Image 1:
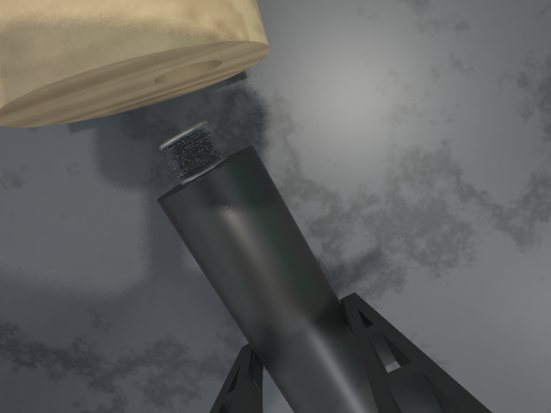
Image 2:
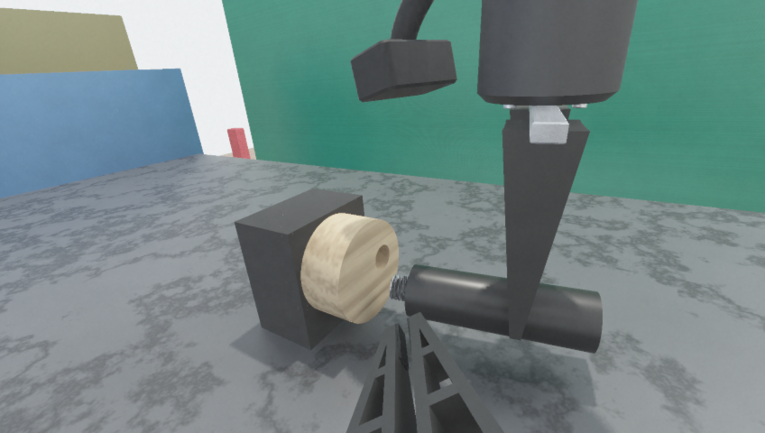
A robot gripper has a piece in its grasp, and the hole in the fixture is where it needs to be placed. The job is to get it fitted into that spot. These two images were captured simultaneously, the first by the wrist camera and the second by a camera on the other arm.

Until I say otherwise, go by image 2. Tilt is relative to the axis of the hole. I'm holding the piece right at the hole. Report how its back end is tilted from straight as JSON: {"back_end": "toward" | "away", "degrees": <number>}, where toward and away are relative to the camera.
{"back_end": "away", "degrees": 10.9}
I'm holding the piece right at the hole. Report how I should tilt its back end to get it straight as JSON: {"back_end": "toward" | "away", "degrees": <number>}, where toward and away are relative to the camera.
{"back_end": "toward", "degrees": 10.9}
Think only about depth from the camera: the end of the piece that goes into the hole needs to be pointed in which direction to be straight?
Away from the camera
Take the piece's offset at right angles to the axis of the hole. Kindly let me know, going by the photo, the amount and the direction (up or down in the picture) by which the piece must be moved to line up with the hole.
Up, 16.2 mm
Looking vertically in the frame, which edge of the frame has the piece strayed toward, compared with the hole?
The bottom edge
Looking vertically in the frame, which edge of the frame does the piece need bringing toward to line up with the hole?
The top edge
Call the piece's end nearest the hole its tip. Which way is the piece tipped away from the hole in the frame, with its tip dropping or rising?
dropping
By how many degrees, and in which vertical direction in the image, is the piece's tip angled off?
5.1° down
